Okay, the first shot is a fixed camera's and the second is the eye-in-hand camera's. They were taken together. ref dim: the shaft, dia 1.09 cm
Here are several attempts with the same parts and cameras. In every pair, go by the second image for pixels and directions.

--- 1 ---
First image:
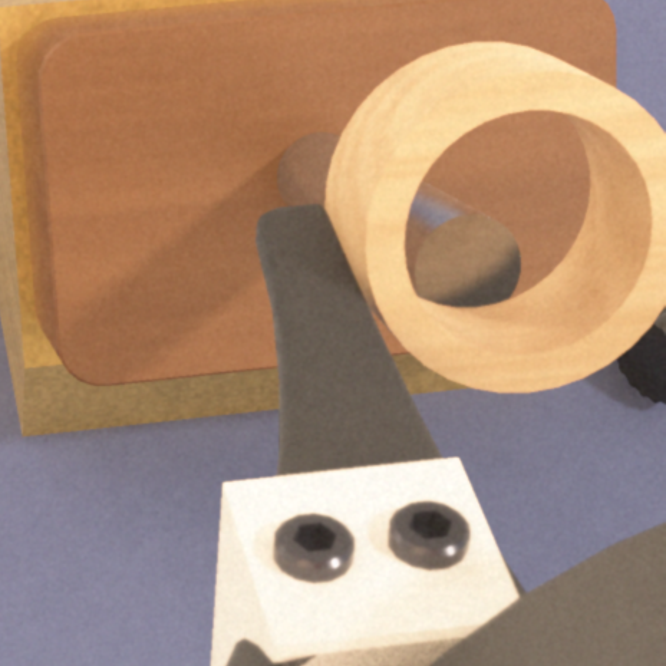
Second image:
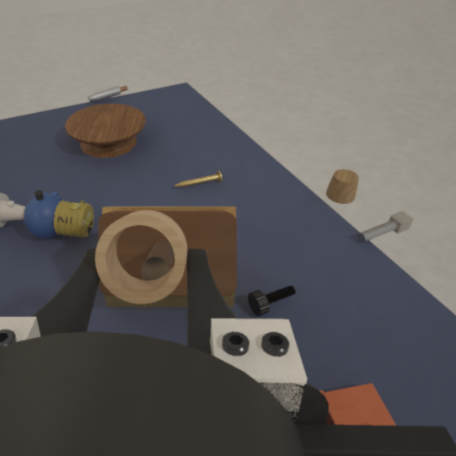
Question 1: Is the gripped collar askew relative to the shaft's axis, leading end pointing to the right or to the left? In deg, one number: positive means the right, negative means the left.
2

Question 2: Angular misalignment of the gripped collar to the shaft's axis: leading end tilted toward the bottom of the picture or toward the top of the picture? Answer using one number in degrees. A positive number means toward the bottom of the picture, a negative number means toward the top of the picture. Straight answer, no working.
-3

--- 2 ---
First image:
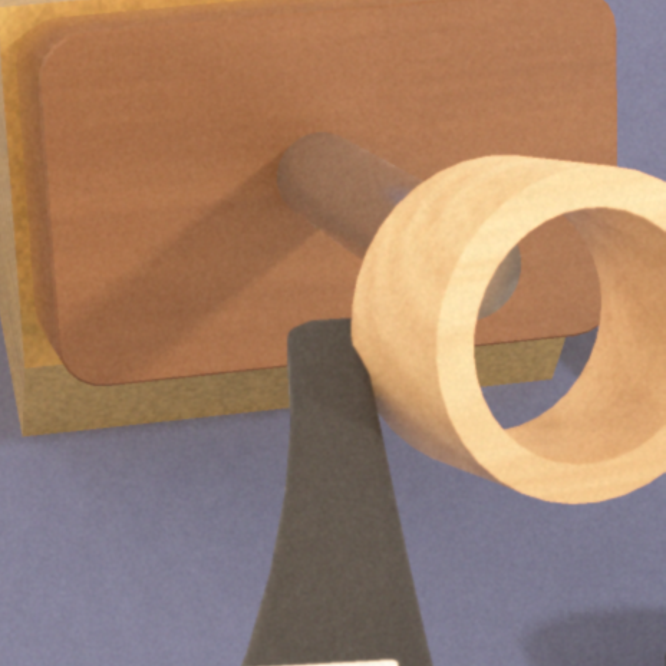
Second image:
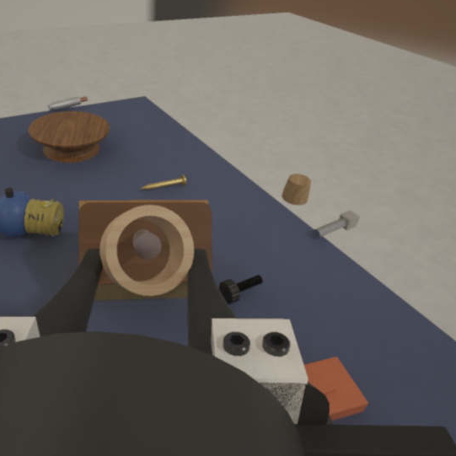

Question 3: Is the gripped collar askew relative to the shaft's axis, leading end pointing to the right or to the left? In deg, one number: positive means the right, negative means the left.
-10

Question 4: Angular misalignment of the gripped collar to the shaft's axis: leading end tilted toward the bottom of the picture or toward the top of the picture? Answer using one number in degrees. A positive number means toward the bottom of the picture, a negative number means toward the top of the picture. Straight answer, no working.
4

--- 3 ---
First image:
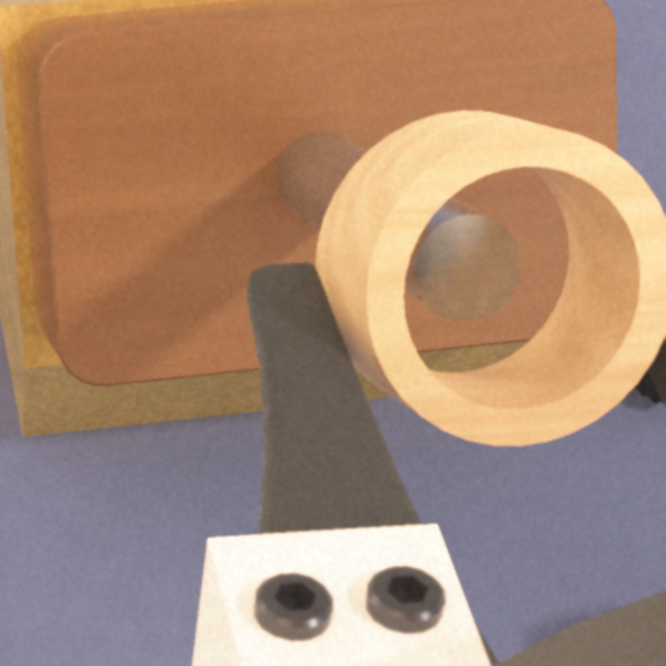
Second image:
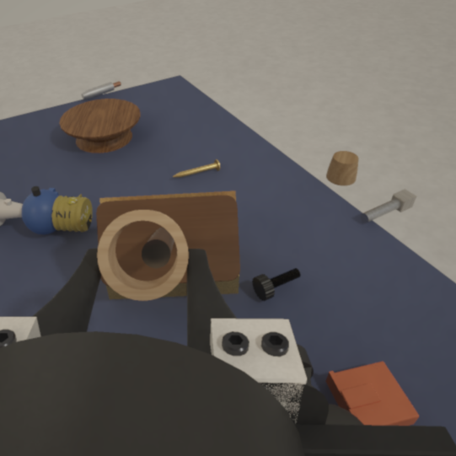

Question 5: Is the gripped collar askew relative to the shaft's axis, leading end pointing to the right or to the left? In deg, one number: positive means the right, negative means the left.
-2

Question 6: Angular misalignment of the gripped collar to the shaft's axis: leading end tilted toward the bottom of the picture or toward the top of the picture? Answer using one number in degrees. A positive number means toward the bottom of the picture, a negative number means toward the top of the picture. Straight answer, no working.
2

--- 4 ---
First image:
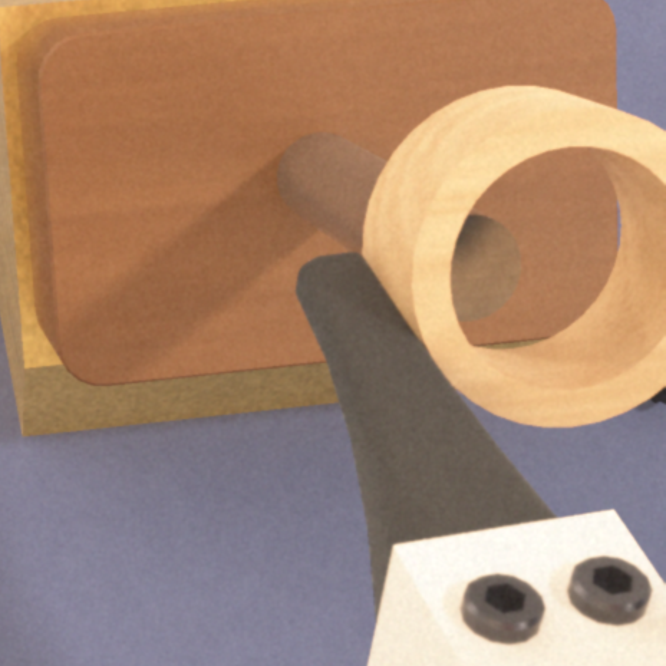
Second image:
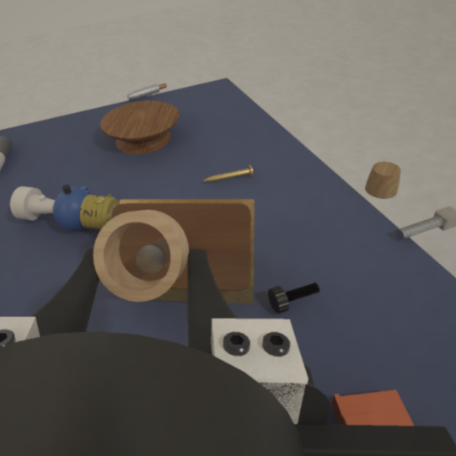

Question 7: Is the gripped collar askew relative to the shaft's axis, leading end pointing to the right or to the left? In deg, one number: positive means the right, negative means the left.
0

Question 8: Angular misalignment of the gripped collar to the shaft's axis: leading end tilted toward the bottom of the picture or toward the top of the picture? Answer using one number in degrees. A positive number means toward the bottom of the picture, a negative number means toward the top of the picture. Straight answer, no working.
0
